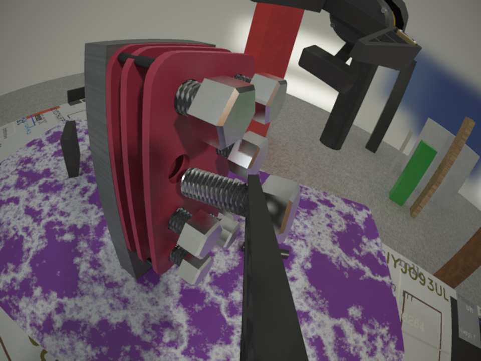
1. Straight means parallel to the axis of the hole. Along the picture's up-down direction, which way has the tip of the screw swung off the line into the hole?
Downward
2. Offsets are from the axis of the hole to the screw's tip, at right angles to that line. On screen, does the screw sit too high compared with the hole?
No
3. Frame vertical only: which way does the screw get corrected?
Toward the top
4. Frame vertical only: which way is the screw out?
Toward the bottom
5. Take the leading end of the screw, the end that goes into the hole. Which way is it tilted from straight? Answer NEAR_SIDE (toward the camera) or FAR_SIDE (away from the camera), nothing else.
FAR_SIDE
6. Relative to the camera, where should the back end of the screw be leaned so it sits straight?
Away from the camera
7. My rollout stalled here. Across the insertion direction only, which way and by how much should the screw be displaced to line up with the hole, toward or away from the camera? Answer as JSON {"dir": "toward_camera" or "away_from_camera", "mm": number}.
{"dir": "toward_camera", "mm": 6.0}
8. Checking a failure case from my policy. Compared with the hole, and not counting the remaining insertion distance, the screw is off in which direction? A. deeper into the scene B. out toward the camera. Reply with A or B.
A
